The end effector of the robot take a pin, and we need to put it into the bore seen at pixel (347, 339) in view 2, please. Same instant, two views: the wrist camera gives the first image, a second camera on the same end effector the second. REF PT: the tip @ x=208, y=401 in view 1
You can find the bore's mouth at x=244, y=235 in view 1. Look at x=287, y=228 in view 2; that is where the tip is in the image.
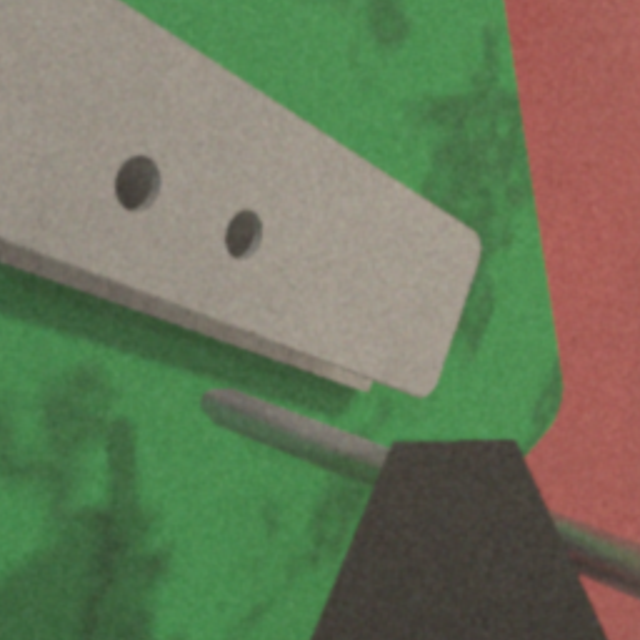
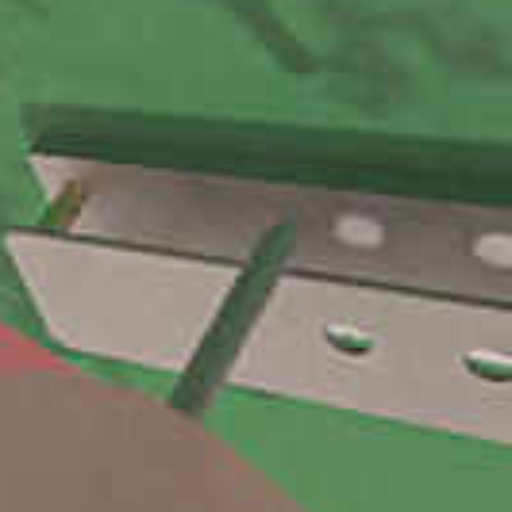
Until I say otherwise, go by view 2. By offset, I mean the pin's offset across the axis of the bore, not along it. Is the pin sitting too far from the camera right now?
No
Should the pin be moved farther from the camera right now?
Yes
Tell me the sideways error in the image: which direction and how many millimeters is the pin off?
Left, 14.5 mm
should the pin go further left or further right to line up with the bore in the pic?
further right
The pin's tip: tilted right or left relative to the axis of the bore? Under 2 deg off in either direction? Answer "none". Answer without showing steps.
none
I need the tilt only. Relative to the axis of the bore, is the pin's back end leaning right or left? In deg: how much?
0 deg
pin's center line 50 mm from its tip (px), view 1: x=506, y=518
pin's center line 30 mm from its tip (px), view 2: x=192, y=397
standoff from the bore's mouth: 0.2 mm
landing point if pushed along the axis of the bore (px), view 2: x=288, y=227
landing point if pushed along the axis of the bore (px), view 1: x=208, y=400
